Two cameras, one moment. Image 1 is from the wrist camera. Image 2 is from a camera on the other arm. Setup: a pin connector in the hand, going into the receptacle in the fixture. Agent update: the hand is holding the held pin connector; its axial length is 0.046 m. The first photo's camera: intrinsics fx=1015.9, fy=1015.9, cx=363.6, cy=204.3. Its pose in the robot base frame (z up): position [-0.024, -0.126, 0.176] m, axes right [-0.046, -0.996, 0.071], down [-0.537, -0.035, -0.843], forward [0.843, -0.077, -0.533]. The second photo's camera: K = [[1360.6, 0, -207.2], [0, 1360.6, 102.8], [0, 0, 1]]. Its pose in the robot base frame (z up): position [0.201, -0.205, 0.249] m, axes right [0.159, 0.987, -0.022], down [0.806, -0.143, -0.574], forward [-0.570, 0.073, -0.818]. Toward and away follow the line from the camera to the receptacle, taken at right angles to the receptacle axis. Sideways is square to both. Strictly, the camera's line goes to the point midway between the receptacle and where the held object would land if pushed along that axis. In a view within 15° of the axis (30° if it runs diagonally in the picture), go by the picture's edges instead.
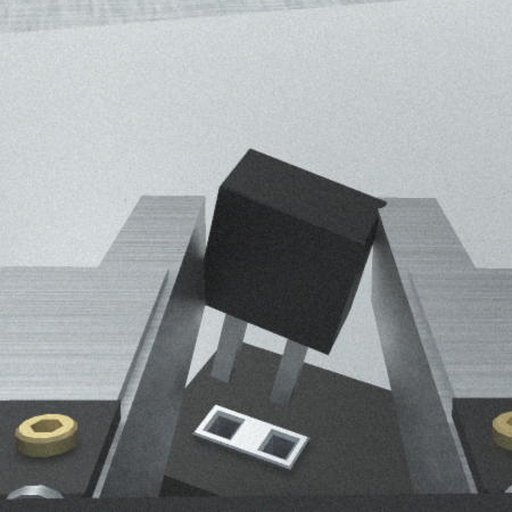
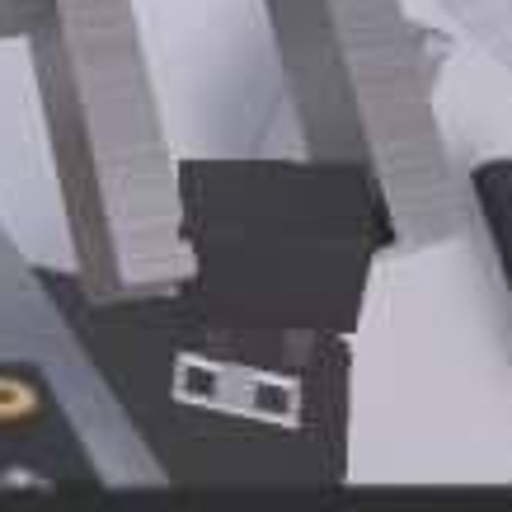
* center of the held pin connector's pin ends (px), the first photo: (252, 385)
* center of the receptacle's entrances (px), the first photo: (251, 434)
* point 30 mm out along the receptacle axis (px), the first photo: (253, 313)
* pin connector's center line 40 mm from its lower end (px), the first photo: (297, 222)
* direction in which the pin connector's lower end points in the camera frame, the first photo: [-0.25, 0.78, 0.58]
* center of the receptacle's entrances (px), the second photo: (236, 387)
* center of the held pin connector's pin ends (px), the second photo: (256, 354)
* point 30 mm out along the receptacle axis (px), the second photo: (285, 307)
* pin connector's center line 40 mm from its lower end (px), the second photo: (270, 223)
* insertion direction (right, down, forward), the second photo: [0.02, 0.57, 0.82]
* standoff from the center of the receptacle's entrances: 12.9 mm
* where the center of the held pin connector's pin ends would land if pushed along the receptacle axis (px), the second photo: (236, 386)
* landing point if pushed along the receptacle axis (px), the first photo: (251, 434)
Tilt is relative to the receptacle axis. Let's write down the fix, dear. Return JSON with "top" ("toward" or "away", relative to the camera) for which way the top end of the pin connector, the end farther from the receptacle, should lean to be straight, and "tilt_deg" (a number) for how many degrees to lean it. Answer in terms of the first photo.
{"top": "away", "tilt_deg": 5}
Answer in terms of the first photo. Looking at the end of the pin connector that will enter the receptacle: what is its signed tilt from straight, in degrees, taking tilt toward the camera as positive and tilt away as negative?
-5°
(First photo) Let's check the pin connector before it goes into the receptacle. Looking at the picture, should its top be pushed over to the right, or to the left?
Left
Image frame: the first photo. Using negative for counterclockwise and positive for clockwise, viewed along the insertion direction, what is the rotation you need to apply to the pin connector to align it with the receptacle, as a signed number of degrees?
+6°
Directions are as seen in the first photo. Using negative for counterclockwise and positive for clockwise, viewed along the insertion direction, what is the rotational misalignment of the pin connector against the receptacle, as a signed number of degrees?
-6°
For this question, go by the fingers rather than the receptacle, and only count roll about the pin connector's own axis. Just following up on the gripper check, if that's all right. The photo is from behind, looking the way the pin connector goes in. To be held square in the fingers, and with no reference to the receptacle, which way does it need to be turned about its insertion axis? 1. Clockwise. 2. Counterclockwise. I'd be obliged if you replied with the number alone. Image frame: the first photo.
2
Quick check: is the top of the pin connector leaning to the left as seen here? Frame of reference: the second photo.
Yes.
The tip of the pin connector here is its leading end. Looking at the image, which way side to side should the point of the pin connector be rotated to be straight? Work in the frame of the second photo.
Left
